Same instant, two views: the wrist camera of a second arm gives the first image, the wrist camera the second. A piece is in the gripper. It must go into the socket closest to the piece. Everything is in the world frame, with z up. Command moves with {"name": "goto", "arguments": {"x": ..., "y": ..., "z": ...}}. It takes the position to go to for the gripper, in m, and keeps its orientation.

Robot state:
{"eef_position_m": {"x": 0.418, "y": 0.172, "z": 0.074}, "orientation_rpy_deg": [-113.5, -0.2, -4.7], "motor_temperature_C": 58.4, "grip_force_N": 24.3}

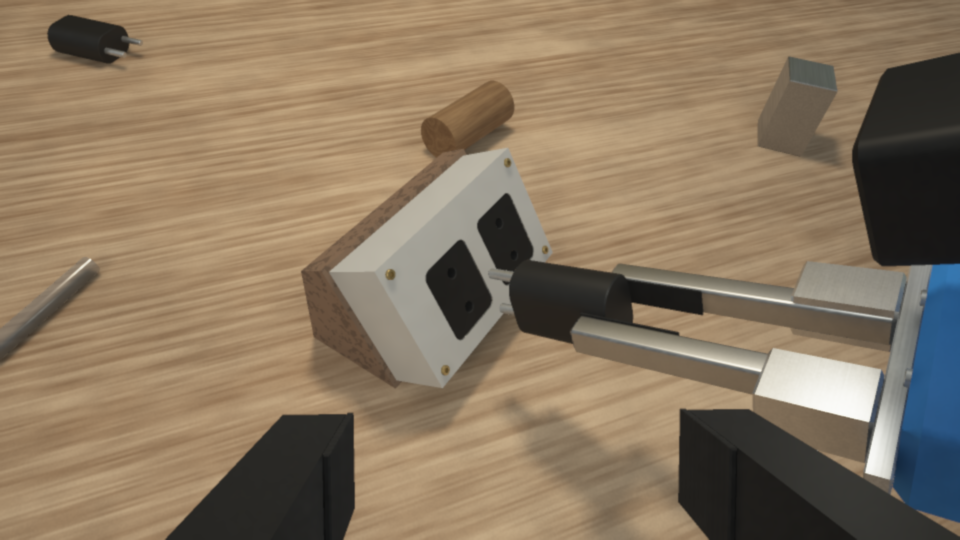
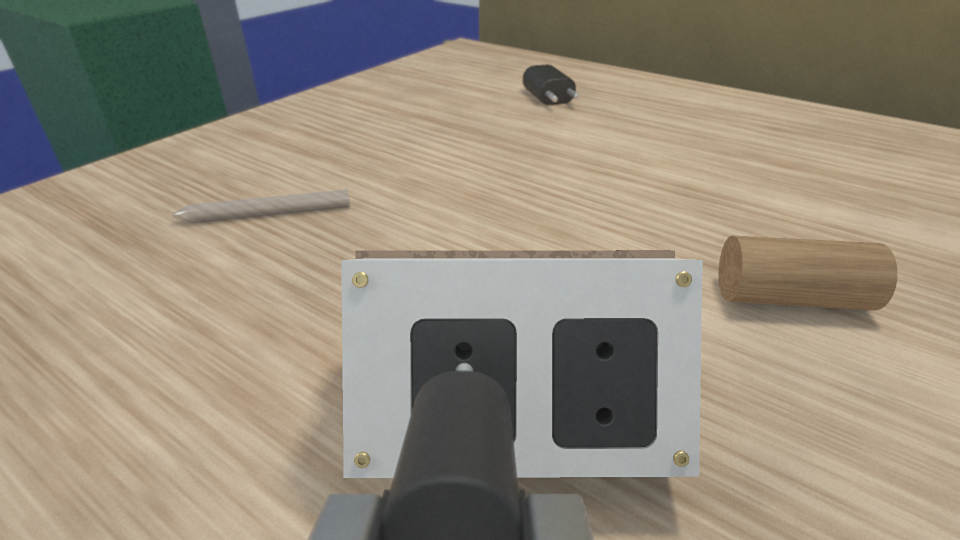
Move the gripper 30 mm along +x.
{"name": "goto", "arguments": {"x": 0.448, "y": 0.172, "z": 0.074}}
